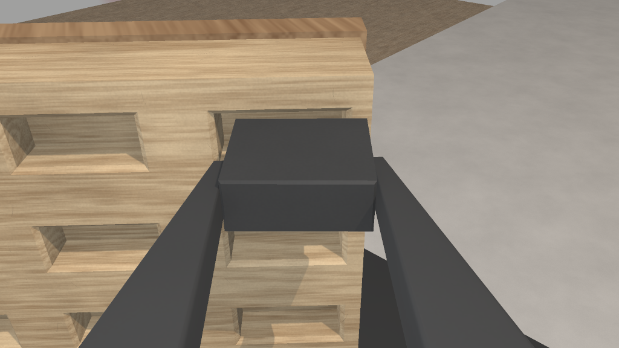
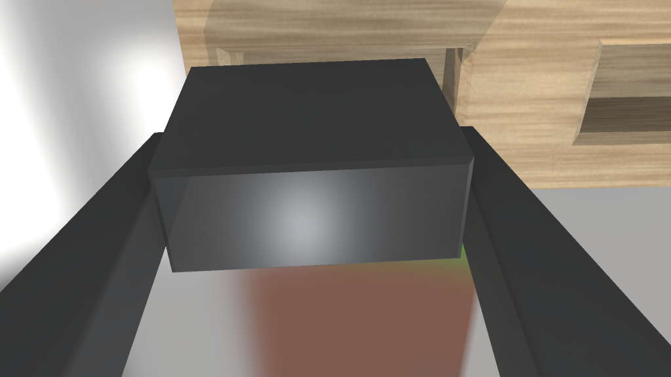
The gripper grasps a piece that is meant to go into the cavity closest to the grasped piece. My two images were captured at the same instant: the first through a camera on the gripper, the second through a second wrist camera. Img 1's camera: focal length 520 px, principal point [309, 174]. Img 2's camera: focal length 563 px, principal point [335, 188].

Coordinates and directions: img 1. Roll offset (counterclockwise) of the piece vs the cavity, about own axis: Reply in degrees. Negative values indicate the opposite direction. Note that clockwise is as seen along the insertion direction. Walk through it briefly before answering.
Across its leading end, its midline runs from [240, 141] to [363, 141]
Matched to the cavity, that would run from [240, 141] to [363, 141]
So it's rolled about 0°
=> 0
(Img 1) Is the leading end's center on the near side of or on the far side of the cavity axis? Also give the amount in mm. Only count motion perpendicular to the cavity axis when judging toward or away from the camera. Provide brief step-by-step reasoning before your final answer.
Img 1: leading end at [301, 141], cavity at [281, 139]
Img 2: leading end at [310, 104], cavity at [346, 100]
Let g be the gap along the axis, d the offset away from img 1's camera, and s the offset to the right in img 1
s ≈ 7.2 mm
In img 1 it looks 0.1 mm out along the axis: 0.47 g + 0.88 d - 0.04 s = 0.1
In img 2 it looks 0.5 mm out along the axis: 0.45 g - 0.89 d - 0.06 s = 0.5
Solving: g = 1.4 mm, d = -0.3 mm
=> 0.3 mm to the near side
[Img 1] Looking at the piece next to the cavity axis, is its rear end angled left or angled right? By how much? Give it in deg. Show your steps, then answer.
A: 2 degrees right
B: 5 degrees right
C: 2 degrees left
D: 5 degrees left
Leading end at [301, 141]
30 mm back along its center line: [299, 190]
If it were straight, that would be at [303, 188]
The difference has a component of 4.4 px left
At about 3.3 px/mm, that's 4.4 / 3.3 = 1.3 mm
Its rear end leans asin(1.3 / 30) = 2° that way, so its leading end points right
=> C
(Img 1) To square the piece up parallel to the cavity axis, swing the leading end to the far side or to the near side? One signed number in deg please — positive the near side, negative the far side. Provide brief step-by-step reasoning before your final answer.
Leading end at [301, 141]
30 mm back along its center line: [299, 190]
If it were straight, that would be at [303, 188]
The difference has a component of 2.8 px to the far side
At about 2.75 px/mm, that's 2.8 / 2.75 = 1.0 mm
Its rear end leans asin(1.0 / 30) = 2° that way, so its leading end points to the near side
=> -2
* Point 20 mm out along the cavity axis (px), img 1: [280, 169]
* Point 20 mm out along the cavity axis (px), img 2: [349, 152]
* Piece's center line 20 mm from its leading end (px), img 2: [312, 155]
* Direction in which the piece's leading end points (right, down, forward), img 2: [-0.05, -0.56, 0.83]
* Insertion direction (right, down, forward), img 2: [-0.01, -0.59, 0.81]
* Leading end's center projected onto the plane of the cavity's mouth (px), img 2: [311, 101]
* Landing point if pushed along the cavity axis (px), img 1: [301, 139]
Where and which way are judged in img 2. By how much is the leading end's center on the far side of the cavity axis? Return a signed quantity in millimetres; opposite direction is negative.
+0.3
